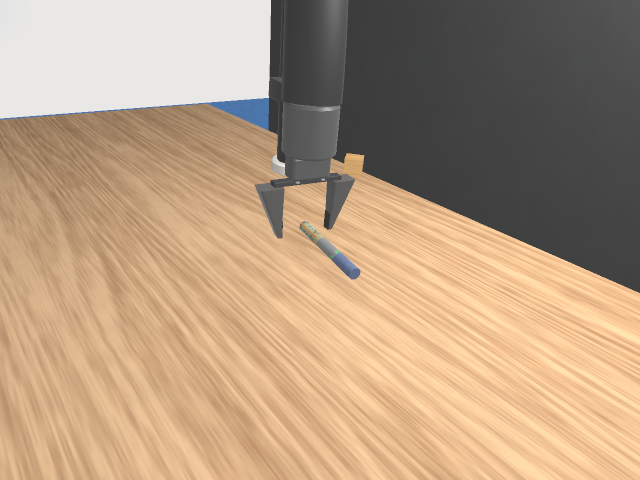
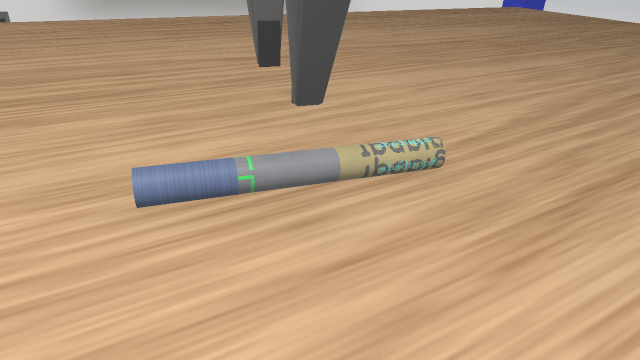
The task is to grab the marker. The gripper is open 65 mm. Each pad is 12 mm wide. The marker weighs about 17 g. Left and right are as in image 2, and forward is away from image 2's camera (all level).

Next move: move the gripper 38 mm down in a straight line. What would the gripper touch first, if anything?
The marker
